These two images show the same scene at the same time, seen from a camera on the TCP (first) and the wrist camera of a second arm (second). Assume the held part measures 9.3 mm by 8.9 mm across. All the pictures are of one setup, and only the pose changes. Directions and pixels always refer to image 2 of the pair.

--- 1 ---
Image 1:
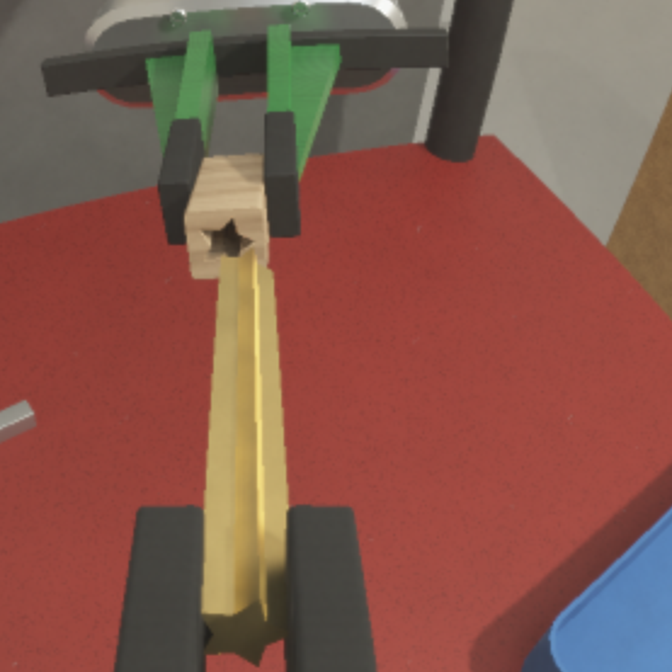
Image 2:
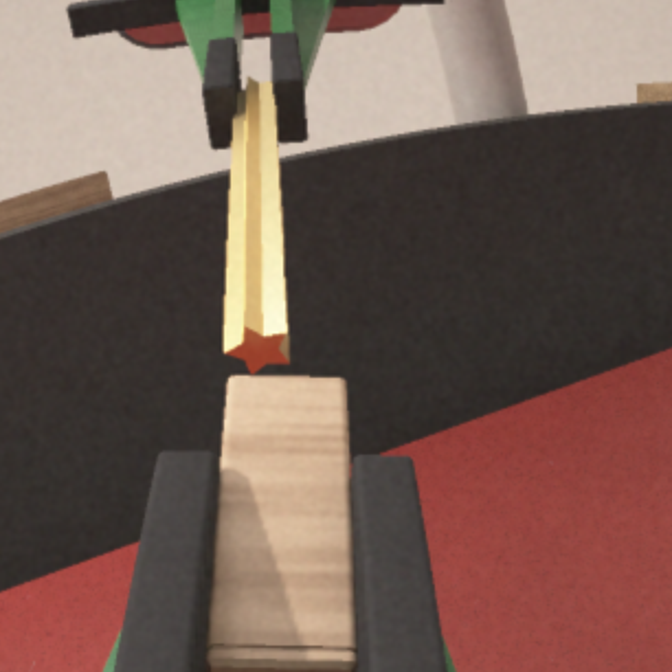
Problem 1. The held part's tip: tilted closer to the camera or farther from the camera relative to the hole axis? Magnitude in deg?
Farther, 1°
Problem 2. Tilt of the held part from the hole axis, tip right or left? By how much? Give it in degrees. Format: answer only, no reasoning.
Right, 3°
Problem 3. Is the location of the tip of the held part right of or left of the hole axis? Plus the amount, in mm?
Left, 3.9 mm
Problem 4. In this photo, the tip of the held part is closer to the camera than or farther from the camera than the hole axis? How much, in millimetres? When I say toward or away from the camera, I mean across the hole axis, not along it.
Farther, 0.5 mm
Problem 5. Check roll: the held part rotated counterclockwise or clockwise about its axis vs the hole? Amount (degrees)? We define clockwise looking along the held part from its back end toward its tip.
Clockwise, 5°
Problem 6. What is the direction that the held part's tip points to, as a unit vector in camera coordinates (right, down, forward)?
[0.02, 0.80, -0.59]

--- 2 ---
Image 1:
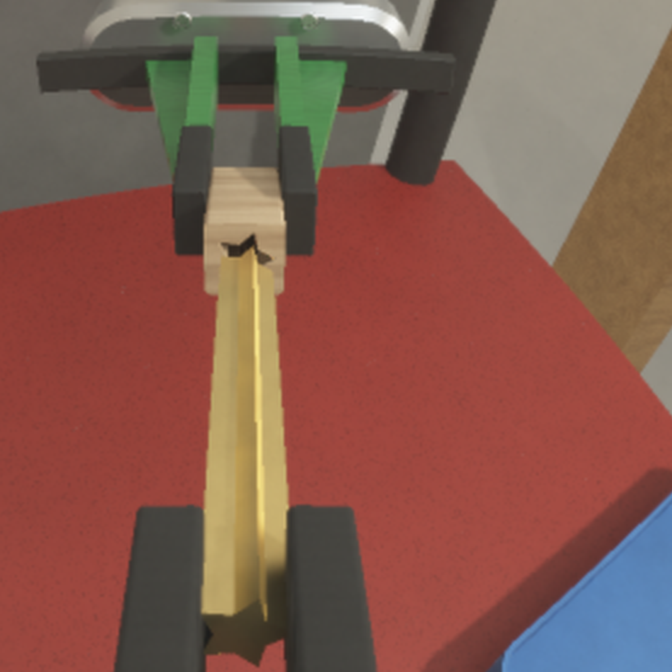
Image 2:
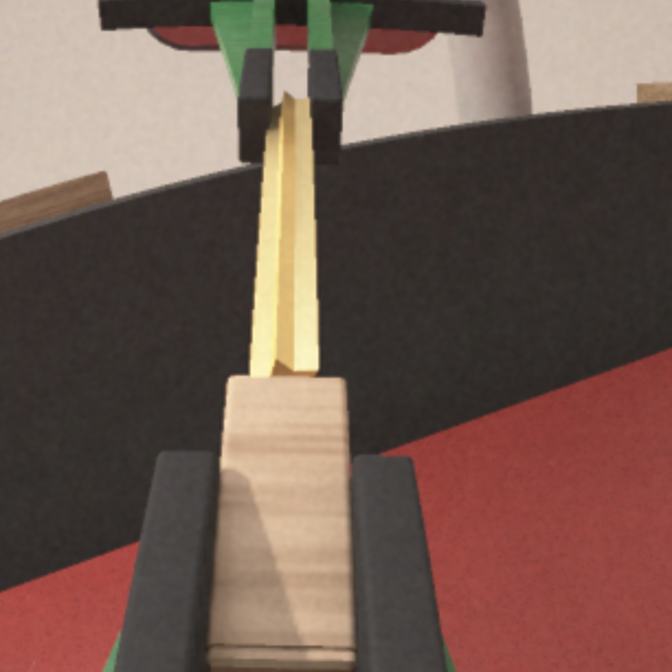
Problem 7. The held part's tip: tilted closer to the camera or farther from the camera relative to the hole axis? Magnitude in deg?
0°
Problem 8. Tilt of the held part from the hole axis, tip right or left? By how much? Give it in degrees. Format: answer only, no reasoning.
0°
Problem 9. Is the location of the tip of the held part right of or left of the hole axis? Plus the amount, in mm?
0.0 mm
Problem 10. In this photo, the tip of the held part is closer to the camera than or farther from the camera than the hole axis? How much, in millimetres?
0.0 mm
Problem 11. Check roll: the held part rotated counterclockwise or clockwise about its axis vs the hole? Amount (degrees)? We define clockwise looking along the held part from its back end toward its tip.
0°
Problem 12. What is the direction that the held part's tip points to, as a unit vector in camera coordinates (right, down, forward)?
[-0.03, 0.80, -0.60]

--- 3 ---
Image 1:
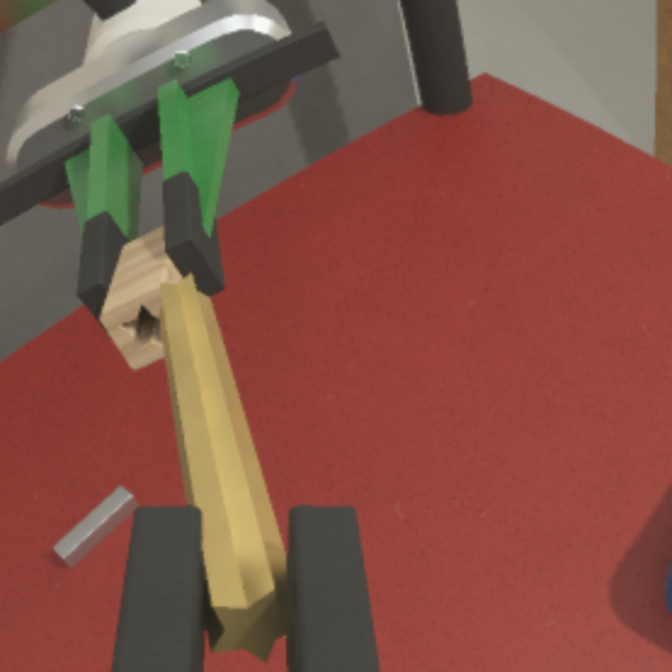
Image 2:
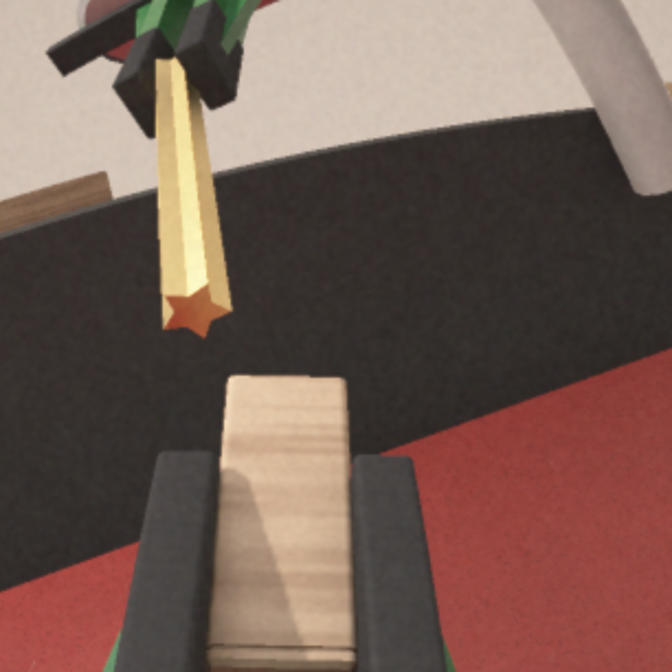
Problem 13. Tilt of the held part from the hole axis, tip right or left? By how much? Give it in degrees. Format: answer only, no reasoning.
Right, 9°
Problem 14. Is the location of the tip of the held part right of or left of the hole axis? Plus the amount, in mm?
Left, 12.8 mm
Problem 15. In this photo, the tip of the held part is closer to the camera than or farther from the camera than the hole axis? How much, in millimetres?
Closer, 6.1 mm
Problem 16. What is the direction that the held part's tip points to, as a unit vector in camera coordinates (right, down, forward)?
[0.13, 0.79, -0.60]

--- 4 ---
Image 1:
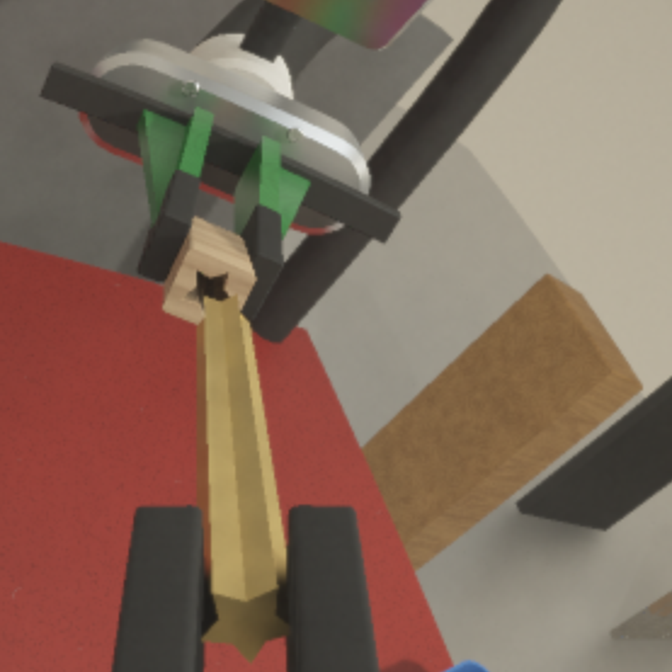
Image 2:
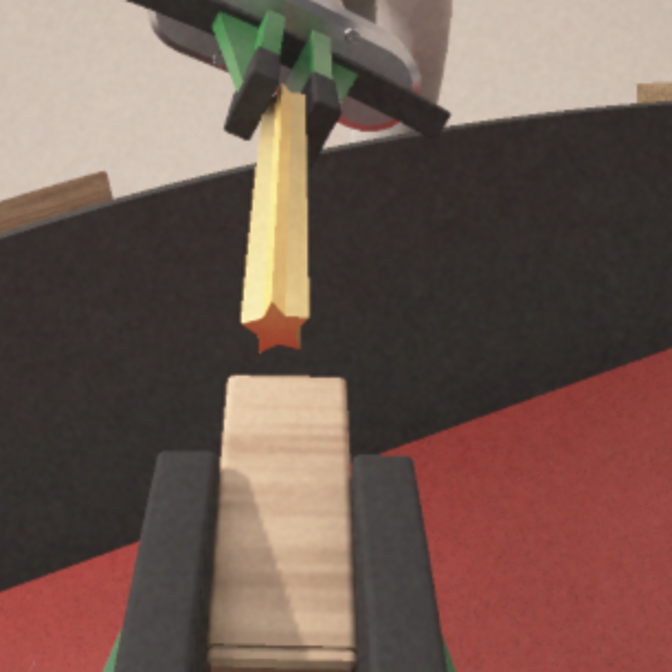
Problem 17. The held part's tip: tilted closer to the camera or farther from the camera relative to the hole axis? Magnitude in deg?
Closer, 2°
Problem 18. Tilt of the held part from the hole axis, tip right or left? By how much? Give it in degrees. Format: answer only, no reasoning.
0°
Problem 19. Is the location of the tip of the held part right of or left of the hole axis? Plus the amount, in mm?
Left, 1.7 mm
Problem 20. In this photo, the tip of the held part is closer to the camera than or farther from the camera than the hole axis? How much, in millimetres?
Closer, 0.7 mm
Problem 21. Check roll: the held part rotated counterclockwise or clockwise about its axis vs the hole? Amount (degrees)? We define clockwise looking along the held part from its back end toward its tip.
Counterclockwise, 11°
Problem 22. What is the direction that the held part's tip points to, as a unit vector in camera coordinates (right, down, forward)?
[-0.03, 0.77, -0.64]

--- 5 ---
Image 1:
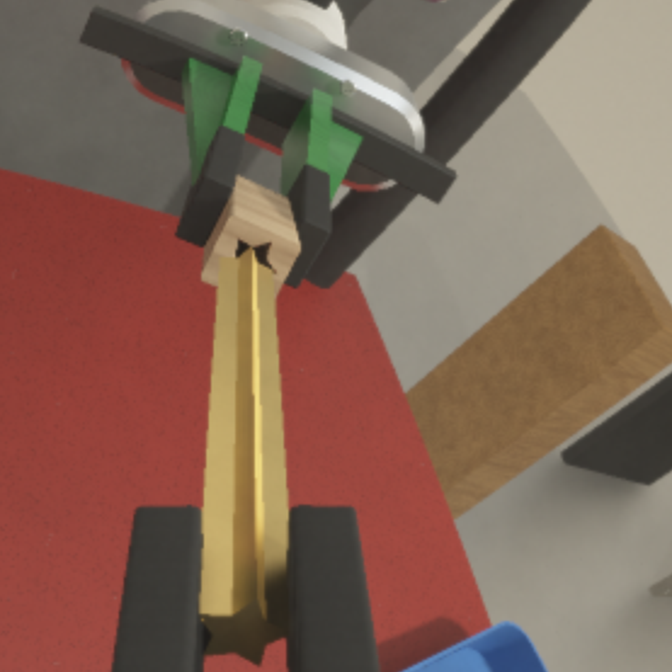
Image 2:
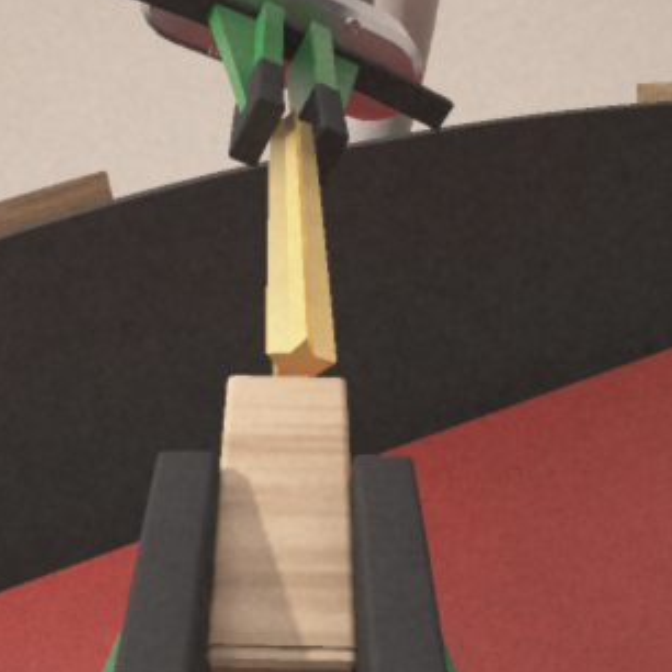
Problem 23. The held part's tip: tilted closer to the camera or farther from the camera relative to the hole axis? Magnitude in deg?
Closer, 4°
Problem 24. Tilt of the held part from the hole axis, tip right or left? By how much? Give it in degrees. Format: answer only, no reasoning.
Right, 1°
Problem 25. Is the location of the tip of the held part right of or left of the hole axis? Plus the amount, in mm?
Right, 1.6 mm
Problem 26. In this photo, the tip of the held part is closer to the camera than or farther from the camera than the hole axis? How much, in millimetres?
Closer, 0.5 mm
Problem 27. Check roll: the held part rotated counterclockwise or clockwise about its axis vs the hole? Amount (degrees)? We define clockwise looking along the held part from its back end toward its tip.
Counterclockwise, 27°
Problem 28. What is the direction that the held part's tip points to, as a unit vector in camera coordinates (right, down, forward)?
[-0.01, 0.75, -0.66]
